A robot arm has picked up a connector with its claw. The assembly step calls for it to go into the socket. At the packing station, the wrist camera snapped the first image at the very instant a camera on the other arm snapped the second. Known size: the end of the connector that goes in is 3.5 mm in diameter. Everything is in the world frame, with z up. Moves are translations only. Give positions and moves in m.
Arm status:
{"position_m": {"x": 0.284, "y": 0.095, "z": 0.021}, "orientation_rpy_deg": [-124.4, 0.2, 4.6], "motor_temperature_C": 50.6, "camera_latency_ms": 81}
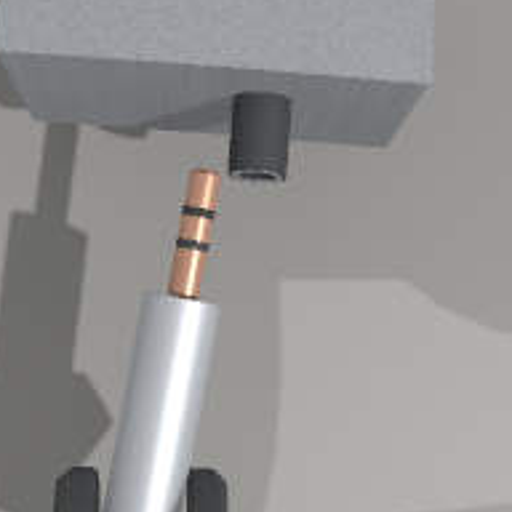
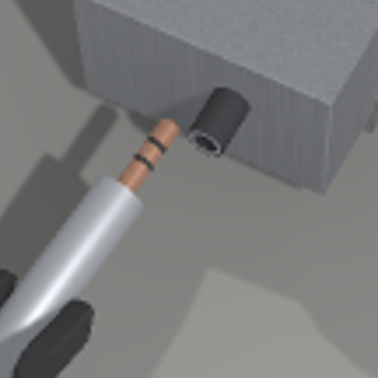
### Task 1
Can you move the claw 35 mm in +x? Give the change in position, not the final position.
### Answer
{"x": 0.035, "y": 0.000, "z": 0.000}
